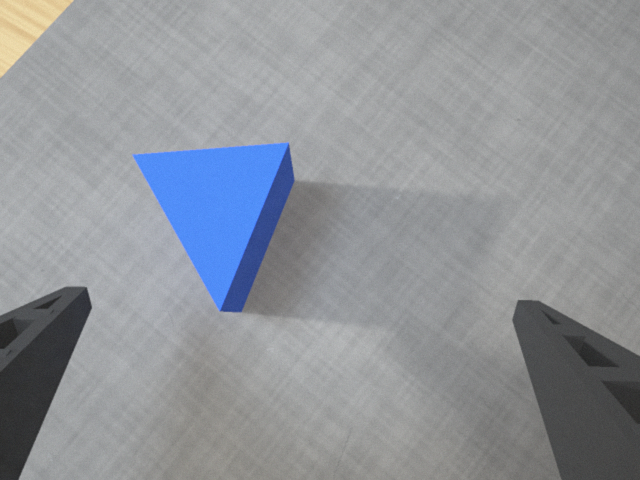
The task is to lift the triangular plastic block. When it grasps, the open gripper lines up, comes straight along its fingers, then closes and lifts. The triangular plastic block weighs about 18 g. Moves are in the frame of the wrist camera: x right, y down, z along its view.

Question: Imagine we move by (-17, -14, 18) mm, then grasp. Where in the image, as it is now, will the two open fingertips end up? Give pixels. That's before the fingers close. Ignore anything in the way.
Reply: (50, 227) and (411, 238)

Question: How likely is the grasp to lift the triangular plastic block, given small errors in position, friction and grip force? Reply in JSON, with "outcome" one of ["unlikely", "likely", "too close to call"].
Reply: {"outcome": "likely"}
